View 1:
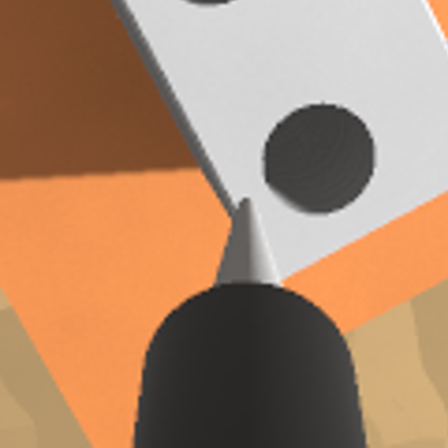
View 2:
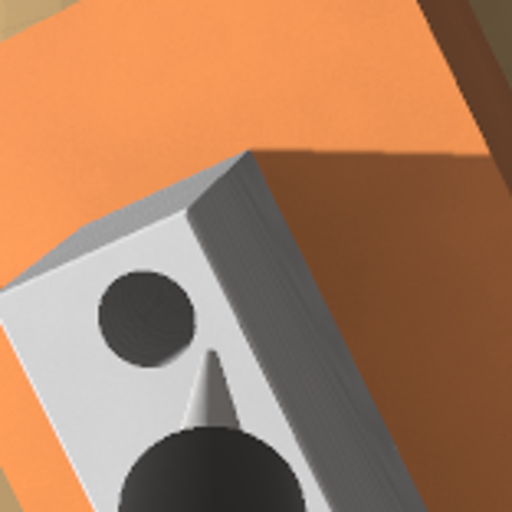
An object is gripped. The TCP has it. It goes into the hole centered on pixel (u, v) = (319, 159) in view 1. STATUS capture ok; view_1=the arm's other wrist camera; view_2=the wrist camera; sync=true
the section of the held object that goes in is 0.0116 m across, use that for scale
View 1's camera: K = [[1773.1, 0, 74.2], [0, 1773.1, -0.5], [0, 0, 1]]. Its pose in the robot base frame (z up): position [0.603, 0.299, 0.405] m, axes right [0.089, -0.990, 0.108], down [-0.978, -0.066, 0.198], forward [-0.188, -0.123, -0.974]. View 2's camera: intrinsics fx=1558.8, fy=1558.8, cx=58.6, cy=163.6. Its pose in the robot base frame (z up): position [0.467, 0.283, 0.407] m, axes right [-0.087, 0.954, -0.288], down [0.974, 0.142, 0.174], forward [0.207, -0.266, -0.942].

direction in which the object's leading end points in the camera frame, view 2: [0.09, -0.19, 0.98]
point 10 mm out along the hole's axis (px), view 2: (130, 337)
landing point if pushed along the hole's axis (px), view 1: (220, 166)

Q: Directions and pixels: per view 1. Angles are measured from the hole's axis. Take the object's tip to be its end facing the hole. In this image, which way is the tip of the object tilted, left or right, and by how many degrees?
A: Right, 11 degrees
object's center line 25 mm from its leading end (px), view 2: (210, 417)
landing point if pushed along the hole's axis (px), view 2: (232, 323)
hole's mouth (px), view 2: (146, 319)

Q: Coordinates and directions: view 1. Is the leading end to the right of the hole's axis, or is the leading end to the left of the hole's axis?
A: left

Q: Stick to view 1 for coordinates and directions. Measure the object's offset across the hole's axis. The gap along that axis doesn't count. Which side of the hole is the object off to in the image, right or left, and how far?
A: Left, 13.6 mm
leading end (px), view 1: (246, 206)
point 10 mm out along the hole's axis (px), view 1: (337, 181)
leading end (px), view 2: (210, 356)

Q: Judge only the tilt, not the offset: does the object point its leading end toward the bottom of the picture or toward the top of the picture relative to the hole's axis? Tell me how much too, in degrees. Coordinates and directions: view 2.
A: 0°

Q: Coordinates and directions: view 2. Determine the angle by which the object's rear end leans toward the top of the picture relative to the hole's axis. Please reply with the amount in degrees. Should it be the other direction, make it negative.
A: 0
